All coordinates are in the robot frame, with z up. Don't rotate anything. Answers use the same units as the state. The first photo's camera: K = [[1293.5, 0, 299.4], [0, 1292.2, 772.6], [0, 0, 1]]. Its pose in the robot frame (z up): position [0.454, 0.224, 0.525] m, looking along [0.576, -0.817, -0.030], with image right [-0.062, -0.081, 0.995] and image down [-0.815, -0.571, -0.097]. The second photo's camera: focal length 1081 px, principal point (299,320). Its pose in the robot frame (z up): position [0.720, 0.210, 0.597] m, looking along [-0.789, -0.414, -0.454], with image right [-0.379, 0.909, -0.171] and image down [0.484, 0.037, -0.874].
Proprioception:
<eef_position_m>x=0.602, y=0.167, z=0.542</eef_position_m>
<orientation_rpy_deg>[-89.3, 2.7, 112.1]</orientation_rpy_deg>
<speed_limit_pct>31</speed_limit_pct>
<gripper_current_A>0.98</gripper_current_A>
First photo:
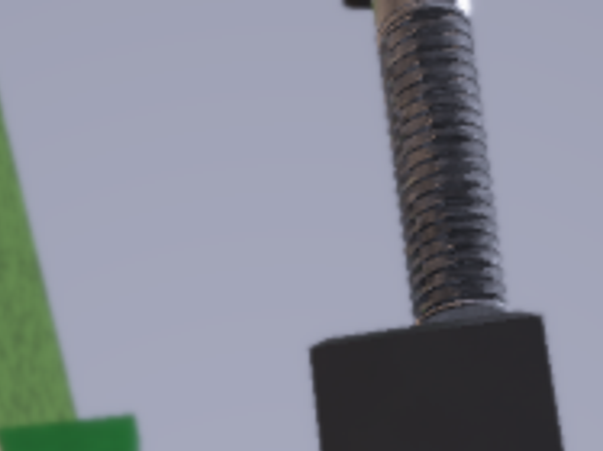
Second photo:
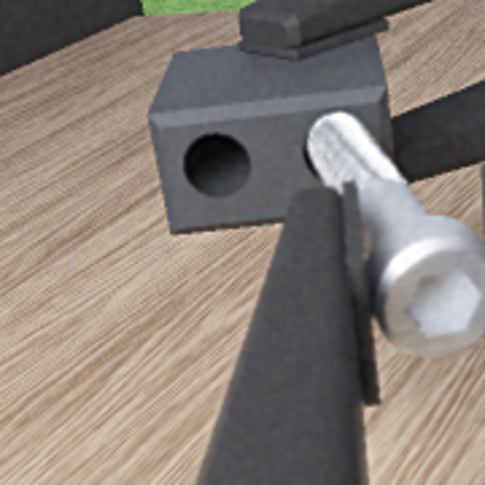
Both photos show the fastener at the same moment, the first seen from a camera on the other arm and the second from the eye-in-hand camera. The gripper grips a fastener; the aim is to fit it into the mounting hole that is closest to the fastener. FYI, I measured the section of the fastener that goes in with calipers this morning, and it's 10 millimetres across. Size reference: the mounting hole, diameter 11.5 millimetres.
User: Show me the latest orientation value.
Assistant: [-89.3, 2.7, 112.1]

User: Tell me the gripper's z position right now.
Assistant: 0.542 m
